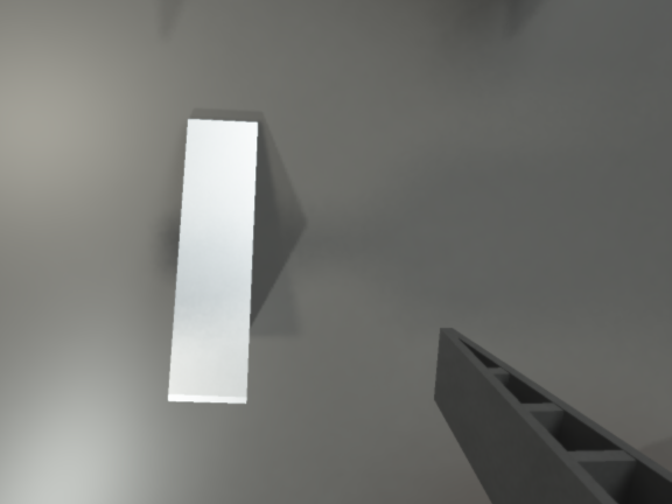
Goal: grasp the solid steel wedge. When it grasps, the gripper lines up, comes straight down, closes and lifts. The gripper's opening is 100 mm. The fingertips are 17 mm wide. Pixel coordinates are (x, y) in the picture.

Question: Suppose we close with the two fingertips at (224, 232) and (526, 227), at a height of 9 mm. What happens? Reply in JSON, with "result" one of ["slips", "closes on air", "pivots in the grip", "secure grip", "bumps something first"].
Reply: {"result": "bumps something first"}
